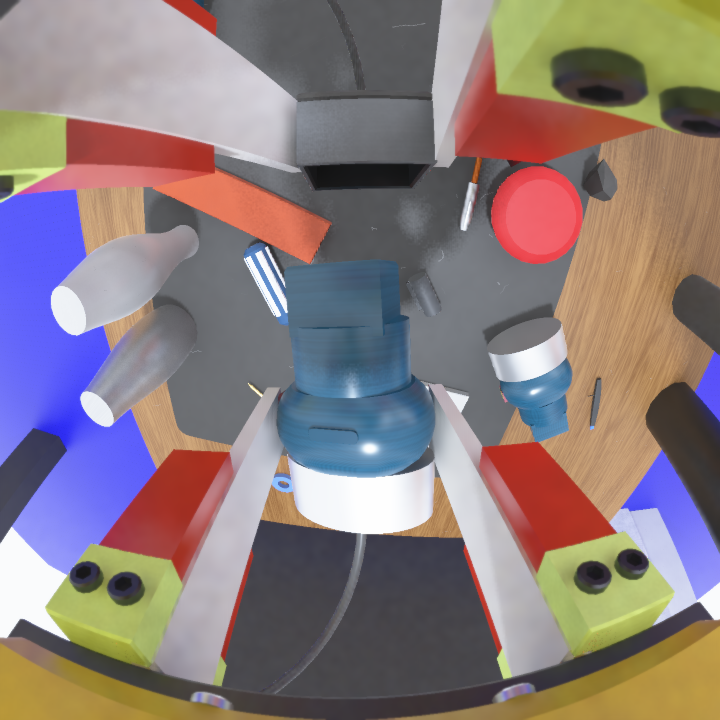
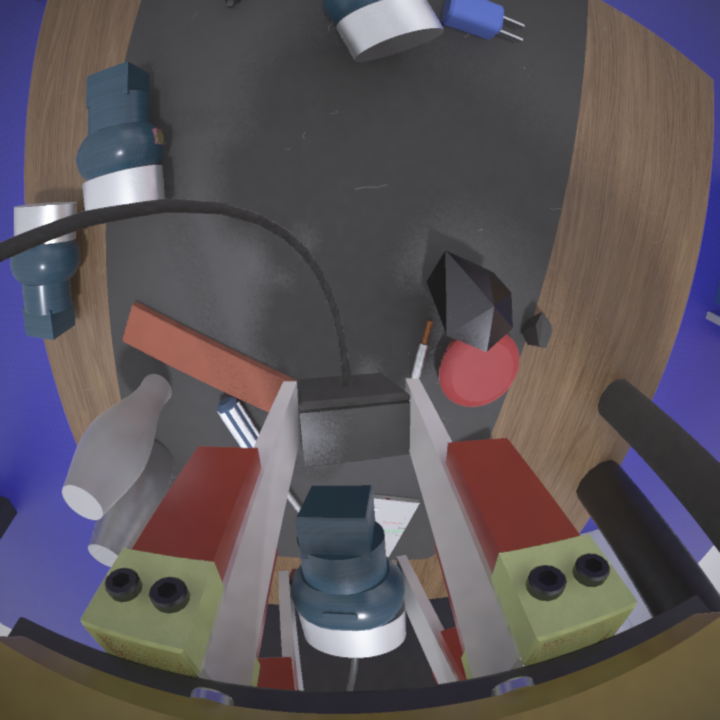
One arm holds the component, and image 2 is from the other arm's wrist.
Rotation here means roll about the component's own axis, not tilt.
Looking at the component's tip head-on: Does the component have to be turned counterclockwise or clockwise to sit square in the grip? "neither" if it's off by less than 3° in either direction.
counterclockwise

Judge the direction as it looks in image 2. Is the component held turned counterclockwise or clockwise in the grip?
clockwise

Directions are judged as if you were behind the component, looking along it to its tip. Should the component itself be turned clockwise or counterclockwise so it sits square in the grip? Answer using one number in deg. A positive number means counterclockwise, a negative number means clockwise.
-17
